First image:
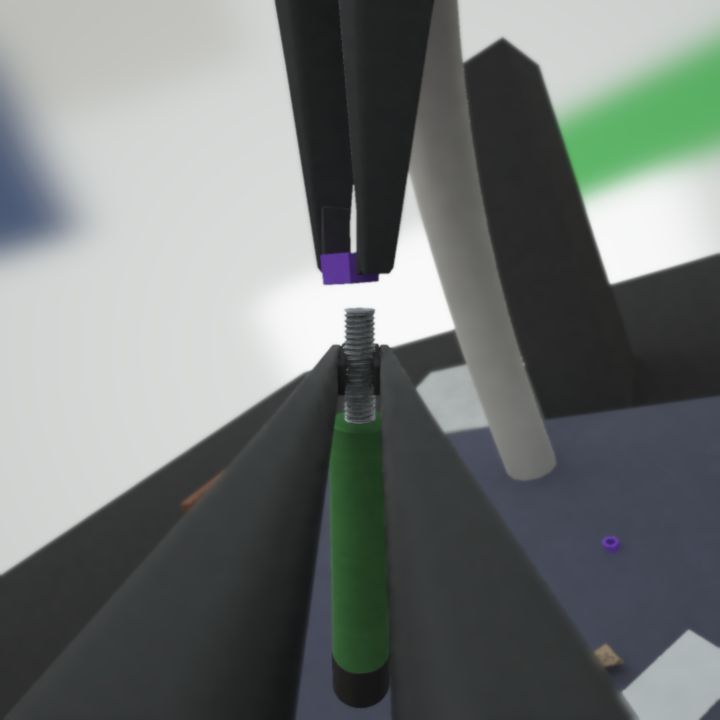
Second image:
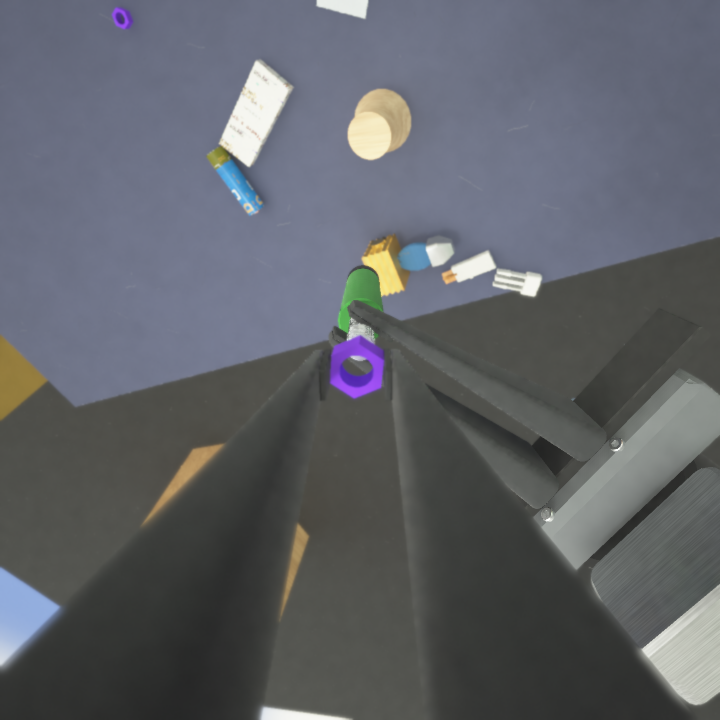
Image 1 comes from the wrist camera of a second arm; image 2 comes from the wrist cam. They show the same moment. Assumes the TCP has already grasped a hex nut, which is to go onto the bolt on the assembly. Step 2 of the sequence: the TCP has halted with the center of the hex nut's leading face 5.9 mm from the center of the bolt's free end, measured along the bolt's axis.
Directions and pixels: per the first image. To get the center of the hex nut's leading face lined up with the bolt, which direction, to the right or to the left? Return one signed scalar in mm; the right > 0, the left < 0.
+1.8
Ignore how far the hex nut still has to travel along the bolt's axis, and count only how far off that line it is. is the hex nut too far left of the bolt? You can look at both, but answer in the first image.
yes
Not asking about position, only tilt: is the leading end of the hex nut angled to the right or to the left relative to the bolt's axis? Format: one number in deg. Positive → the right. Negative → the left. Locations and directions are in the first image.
+4
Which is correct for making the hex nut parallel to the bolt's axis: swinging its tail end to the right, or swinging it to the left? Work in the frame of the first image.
Right
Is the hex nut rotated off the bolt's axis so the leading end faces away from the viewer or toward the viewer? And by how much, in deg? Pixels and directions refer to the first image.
0°
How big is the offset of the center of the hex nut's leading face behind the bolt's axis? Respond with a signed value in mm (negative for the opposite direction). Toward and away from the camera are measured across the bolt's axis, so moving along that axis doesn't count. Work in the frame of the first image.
-0.5
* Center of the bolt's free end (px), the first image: (359, 308)
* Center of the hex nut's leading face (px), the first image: (351, 283)
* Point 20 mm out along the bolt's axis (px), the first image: (359, 221)
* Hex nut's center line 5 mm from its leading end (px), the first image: (350, 261)
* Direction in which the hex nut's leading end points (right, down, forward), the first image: [0.06, 0.98, 0.17]
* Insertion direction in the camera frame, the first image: [0.00, 0.98, 0.18]
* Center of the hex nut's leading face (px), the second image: (358, 361)
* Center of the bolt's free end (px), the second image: (360, 347)
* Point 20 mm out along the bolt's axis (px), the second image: (359, 374)
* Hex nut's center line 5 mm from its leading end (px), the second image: (356, 368)
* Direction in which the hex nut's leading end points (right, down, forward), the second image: [0.03, -0.36, 0.93]
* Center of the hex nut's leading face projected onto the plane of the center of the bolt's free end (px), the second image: (358, 353)
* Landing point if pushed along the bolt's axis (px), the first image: (352, 308)
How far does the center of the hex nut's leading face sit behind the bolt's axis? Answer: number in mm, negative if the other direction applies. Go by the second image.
+1.8
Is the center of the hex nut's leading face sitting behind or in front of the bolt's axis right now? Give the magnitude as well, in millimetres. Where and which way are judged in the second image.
Behind, 1.8 mm
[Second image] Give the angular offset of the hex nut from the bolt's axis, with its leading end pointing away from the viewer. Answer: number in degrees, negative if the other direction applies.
-3
